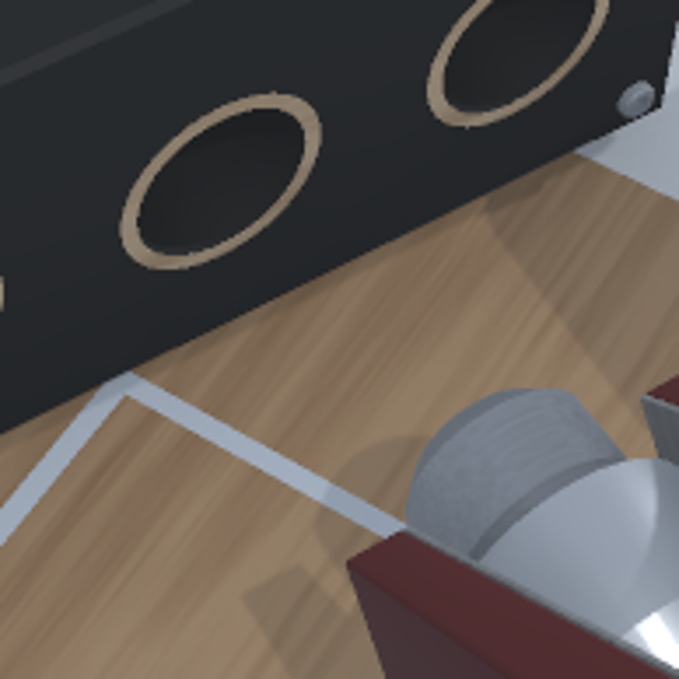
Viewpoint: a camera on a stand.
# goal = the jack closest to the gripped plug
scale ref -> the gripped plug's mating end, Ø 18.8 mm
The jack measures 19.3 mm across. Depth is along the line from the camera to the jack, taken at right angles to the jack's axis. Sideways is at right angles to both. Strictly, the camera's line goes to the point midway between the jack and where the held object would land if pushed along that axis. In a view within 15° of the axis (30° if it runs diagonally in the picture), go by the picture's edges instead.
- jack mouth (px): (222, 183)
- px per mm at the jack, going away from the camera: 5.5
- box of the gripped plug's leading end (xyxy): [414, 389, 537, 494]
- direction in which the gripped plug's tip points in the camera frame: [-0.49, -0.62, 0.61]
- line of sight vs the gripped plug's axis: 63.4 deg
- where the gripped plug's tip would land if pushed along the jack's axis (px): (248, 159)
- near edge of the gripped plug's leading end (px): (455, 415)
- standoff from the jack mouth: 38.2 mm
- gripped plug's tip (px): (476, 442)
